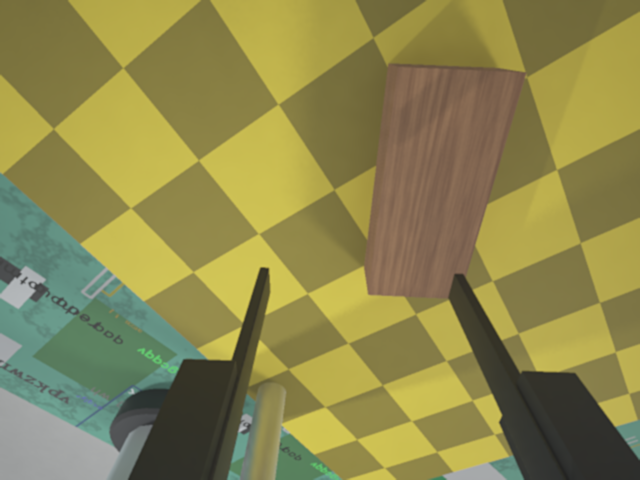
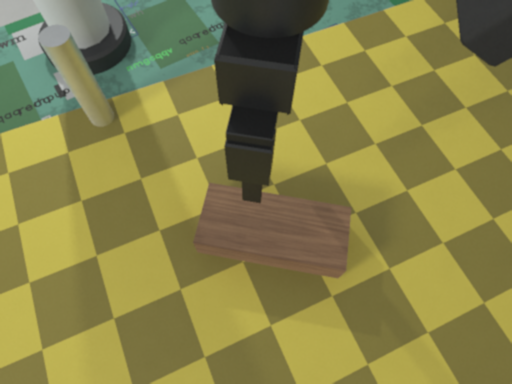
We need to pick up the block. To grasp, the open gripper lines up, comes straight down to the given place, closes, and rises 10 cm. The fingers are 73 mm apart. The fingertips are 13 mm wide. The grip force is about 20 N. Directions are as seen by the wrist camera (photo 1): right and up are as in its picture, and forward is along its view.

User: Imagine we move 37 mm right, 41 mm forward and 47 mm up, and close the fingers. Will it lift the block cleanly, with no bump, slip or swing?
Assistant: Yes.

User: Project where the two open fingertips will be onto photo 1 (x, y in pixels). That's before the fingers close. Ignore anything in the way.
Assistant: (352, 181) and (492, 185)
